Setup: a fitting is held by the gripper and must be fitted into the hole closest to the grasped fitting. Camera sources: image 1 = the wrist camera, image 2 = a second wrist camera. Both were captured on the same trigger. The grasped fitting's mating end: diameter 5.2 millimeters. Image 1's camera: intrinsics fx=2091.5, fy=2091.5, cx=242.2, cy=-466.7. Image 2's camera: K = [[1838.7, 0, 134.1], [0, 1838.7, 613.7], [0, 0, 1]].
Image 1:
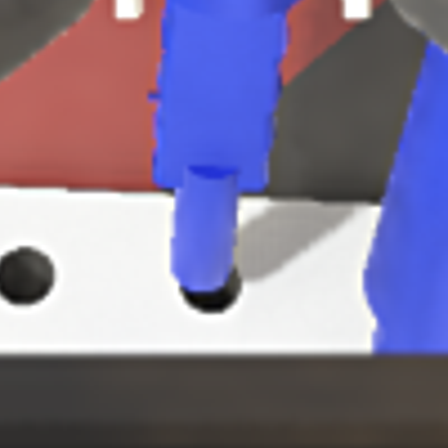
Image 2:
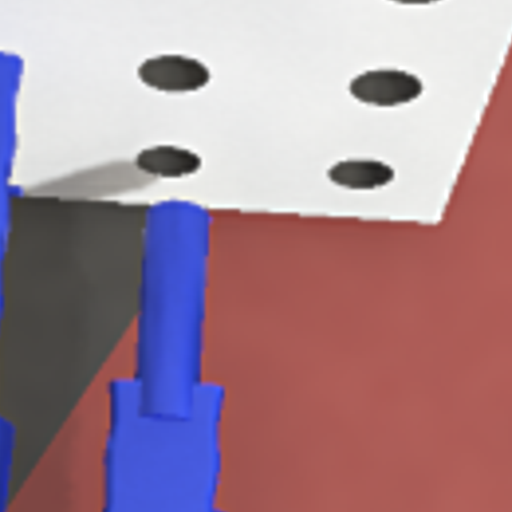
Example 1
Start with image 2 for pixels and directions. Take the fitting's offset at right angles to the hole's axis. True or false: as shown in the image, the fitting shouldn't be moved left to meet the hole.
False

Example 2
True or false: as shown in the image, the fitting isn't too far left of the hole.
True

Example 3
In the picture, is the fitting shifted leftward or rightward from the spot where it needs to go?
It's shifted rightward.

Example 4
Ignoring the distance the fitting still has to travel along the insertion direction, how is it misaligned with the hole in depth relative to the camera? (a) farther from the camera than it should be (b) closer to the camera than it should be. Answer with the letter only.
b
